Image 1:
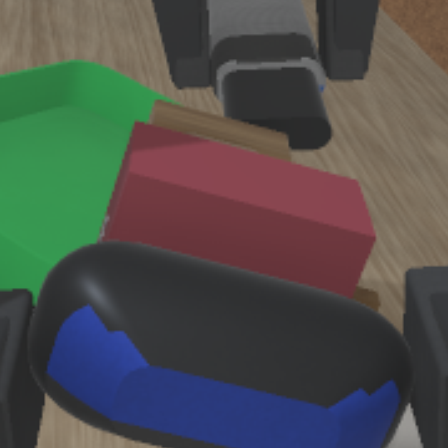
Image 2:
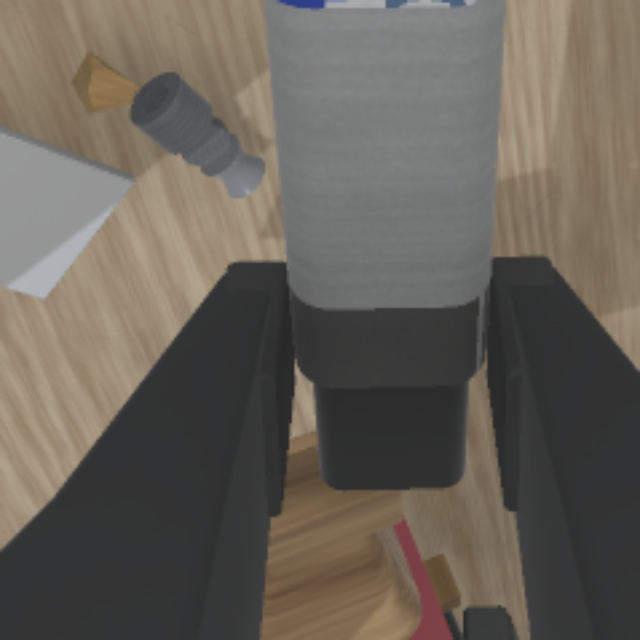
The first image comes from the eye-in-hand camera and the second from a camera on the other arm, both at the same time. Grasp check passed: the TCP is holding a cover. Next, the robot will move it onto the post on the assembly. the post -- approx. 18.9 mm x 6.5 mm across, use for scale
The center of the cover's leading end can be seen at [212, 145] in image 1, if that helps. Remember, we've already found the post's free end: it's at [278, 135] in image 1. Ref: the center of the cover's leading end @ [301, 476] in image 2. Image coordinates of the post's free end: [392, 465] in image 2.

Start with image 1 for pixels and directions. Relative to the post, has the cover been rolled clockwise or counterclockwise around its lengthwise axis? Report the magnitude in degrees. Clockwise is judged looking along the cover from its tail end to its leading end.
Clockwise, 19.9 degrees

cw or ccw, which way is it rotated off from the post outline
cw

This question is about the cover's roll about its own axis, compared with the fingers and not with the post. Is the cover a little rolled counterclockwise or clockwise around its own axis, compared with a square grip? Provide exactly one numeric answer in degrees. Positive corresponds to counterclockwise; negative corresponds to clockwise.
-19.9

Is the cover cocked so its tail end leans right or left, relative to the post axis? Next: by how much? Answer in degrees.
0.0 degrees

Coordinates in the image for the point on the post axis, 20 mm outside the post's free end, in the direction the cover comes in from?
[289, 191]

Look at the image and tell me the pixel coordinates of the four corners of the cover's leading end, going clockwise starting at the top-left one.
[155, 97], [288, 133], [267, 191], [136, 156]

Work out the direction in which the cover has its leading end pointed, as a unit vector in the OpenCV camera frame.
[-0.03, -0.32, 0.95]

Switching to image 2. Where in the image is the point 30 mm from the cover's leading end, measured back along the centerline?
[312, 596]

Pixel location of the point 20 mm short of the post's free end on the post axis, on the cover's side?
[393, 549]

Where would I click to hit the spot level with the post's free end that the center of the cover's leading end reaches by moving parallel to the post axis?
[301, 466]

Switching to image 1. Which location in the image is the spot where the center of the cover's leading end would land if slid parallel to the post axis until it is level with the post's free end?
[212, 139]
